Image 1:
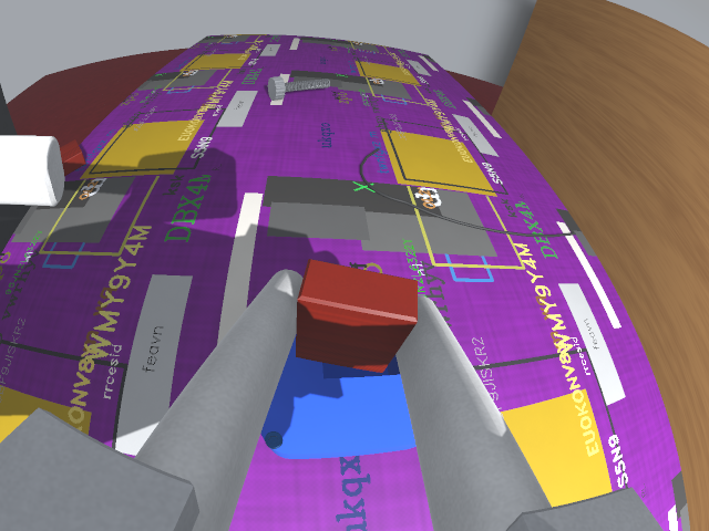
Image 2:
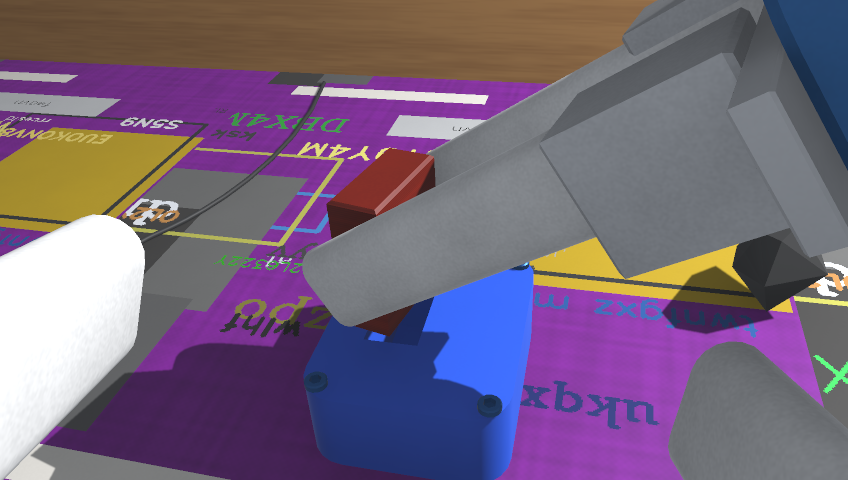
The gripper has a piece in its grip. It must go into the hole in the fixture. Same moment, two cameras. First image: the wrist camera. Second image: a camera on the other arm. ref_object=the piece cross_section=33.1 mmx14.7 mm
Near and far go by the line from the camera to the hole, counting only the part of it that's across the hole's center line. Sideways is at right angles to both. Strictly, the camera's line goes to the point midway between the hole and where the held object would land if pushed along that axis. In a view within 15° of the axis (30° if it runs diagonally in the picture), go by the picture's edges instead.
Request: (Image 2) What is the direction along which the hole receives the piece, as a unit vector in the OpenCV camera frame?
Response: [0.05, 0.83, 0.56]
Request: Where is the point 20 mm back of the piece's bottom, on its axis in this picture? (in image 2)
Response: (389, 243)
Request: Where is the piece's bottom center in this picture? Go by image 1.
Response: (341, 349)
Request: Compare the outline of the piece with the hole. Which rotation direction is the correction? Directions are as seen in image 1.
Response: Counterclockwise
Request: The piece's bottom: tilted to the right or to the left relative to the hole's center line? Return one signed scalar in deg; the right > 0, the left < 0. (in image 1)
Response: 0
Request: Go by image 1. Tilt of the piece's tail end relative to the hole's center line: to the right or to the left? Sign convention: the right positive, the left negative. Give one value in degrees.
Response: 0
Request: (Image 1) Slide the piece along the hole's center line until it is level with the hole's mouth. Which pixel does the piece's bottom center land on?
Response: (337, 360)
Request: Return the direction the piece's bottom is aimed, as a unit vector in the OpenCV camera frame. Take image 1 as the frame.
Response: [-0.17, 0.63, 0.76]
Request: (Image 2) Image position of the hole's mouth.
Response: (404, 305)
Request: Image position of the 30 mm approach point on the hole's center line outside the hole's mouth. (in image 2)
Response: (398, 227)
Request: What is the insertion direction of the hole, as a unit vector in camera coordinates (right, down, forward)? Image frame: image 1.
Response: [-0.17, 0.62, 0.76]
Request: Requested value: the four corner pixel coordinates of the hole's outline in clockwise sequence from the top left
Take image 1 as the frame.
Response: (321, 341), (399, 339), (406, 373), (323, 378)
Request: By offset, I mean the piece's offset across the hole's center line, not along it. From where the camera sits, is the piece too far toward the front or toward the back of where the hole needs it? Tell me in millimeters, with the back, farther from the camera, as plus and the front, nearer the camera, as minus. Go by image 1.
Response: -5.6 mm
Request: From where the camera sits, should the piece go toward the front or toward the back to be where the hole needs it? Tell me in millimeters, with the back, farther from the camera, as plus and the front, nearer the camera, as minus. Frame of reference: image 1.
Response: +5.6 mm
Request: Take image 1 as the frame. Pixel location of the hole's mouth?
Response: (363, 358)
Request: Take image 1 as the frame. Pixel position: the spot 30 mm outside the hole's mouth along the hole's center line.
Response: (380, 325)
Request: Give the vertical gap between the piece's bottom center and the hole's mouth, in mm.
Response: 12.0
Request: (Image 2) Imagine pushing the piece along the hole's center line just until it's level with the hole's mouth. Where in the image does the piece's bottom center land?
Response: (397, 328)
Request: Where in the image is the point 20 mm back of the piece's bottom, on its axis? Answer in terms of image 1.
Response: (349, 324)
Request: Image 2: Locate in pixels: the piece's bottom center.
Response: (394, 298)
